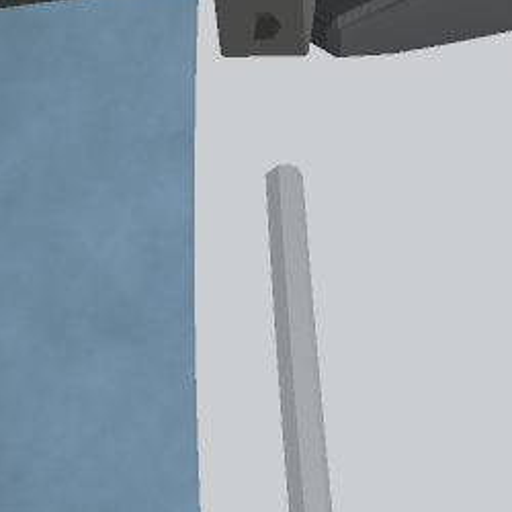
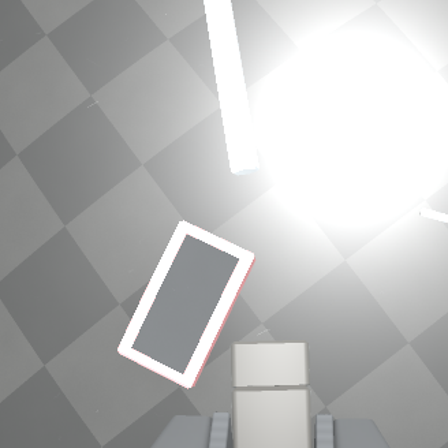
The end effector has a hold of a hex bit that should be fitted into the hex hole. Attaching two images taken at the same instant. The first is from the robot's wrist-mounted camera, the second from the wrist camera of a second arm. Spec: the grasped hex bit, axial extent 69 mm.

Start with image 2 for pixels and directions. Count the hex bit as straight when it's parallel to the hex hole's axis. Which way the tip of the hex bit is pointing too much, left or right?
It points too much to the right.
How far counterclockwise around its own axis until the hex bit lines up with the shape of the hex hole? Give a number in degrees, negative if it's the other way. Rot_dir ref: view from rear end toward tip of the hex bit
15.4
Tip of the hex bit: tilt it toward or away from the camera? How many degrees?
Toward, 7.3°
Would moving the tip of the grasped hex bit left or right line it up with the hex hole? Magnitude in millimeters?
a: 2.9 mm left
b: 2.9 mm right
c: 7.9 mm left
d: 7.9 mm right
b
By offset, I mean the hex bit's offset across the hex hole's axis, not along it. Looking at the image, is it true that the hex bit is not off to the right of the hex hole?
Yes
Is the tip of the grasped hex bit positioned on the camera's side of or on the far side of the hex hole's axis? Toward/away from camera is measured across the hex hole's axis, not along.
camera's side
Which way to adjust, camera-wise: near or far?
Far.
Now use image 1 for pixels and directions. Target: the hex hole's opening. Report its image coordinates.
(261, 25)
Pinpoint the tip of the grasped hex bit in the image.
(284, 173)
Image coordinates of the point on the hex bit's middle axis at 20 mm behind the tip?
(296, 338)
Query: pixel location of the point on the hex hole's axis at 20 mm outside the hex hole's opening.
(241, 134)
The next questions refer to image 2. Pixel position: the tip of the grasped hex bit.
(245, 171)
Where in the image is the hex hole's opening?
(269, 344)
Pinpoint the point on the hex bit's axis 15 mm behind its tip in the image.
(229, 72)
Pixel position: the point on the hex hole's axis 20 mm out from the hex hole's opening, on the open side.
(266, 204)
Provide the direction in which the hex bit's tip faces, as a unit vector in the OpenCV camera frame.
[0.17, 0.98, 0.03]
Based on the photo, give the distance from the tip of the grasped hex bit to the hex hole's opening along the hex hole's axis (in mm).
23.3
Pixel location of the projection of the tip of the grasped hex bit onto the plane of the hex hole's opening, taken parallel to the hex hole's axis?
(248, 341)
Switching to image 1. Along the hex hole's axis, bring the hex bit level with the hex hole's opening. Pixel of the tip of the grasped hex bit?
(301, 43)
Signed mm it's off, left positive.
-5.1 mm
